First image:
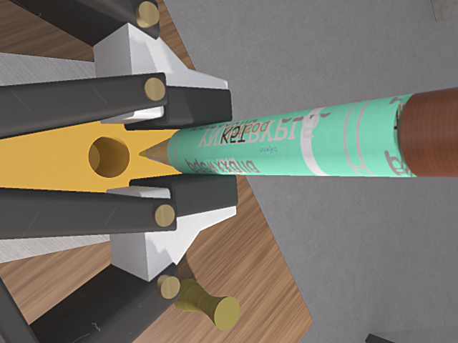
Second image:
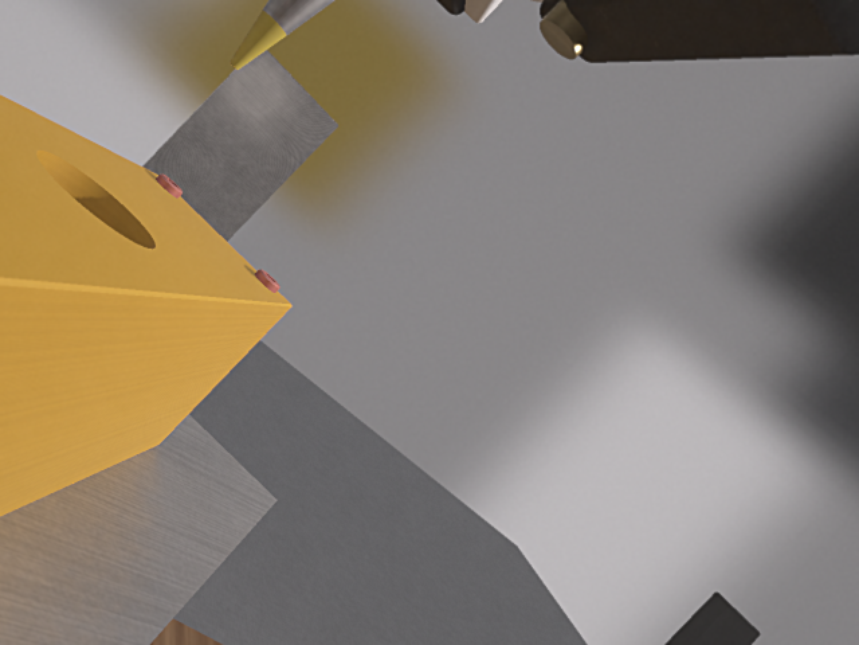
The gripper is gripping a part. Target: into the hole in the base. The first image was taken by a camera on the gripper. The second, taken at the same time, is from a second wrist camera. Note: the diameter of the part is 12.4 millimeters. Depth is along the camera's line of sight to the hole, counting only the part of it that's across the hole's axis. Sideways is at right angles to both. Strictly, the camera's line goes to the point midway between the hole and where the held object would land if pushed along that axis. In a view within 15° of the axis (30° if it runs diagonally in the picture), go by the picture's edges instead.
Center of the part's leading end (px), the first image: (140,154)
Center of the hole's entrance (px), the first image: (109,156)
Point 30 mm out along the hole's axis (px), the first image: (148,154)
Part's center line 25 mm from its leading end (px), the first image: (181,151)
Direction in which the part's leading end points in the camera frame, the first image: [-0.64, 0.01, 0.77]
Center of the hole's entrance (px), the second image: (99,200)
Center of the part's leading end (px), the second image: (233,66)
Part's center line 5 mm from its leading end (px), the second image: (263,35)
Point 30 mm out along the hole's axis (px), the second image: (281,10)
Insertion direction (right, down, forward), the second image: [-0.69, 0.72, 0.00]
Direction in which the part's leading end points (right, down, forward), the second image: [-0.69, 0.72, 0.00]
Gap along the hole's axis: 0.0217 m
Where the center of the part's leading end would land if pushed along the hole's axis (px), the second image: (103,201)
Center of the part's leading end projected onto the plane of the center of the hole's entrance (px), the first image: (113,155)
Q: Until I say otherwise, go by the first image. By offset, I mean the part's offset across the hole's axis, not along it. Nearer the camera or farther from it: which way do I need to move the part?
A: Nearer the camera.
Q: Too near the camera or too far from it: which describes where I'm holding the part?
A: Too far from it.
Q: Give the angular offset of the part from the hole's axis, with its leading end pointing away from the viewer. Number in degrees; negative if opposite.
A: 0
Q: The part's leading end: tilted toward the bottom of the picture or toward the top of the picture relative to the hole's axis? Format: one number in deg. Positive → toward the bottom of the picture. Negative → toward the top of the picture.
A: 0
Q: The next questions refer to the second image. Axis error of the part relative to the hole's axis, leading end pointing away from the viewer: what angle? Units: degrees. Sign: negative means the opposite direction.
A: 0
